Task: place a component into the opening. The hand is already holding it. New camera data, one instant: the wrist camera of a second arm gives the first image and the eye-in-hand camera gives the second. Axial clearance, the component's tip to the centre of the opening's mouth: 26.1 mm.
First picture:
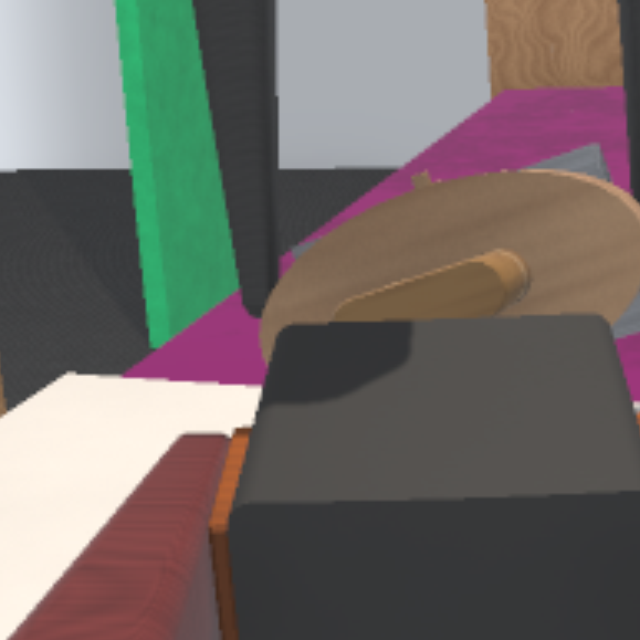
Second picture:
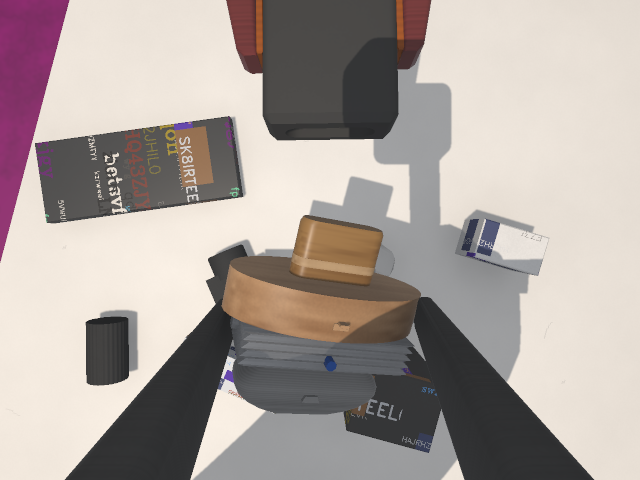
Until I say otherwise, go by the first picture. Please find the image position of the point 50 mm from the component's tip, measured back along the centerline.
(496, 273)

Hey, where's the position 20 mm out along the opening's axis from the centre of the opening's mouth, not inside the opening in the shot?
(444, 327)

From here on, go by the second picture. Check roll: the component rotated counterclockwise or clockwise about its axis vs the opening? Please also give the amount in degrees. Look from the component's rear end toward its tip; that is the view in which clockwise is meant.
Clockwise, 18.7°

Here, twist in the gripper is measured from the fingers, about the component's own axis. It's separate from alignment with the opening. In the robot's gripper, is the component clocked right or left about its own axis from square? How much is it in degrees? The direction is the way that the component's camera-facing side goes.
Right, 16.8°

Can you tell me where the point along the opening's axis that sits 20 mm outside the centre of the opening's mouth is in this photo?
(330, 202)

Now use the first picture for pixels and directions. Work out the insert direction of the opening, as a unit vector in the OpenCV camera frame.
[-0.07, 0.25, -0.97]

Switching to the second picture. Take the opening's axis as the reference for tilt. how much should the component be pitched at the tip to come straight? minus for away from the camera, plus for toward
-15.4°

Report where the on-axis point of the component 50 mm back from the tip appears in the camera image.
(304, 381)

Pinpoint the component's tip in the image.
(343, 223)

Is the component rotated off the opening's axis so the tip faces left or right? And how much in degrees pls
Right, 14.3°

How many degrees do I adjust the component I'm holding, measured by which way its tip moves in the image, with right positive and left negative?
-14.3°

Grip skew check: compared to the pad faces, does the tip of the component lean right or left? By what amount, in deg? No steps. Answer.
Right, 13.8°

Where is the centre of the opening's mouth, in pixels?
(330, 132)

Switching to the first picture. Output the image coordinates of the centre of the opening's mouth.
(445, 397)

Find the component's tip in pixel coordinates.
(416, 309)

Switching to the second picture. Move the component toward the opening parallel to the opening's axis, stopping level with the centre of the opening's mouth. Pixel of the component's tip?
(342, 132)

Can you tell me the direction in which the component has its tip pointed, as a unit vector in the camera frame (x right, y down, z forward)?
[0.22, -0.95, -0.20]

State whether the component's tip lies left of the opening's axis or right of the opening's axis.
Right

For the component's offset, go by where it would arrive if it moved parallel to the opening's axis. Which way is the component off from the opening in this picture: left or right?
right

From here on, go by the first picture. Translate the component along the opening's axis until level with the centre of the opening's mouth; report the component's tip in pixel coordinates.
(413, 398)
